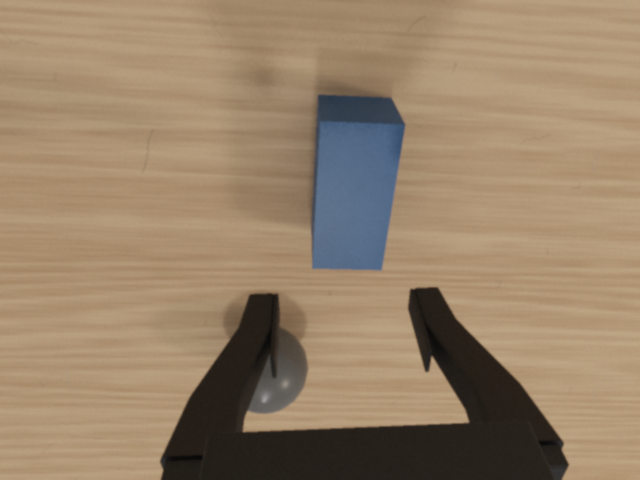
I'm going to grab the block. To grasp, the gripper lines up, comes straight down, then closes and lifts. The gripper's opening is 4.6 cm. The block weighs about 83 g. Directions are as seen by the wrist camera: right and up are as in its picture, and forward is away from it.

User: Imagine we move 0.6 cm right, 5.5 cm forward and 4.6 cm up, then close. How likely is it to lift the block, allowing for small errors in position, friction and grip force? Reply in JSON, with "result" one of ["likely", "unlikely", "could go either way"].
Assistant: {"result": "likely"}

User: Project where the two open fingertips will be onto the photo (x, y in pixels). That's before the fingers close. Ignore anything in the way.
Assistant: (301, 190) and (398, 187)

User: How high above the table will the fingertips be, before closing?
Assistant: 2.1 cm
